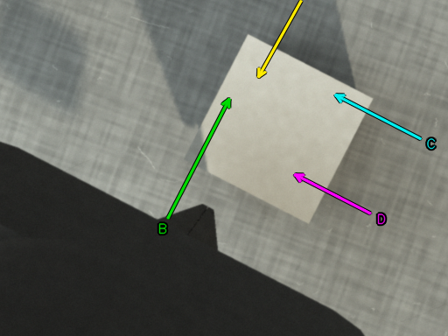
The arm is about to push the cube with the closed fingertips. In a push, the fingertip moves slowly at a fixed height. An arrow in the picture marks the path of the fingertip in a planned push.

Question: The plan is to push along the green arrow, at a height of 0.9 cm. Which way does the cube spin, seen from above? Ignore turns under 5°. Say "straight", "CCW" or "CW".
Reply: CW
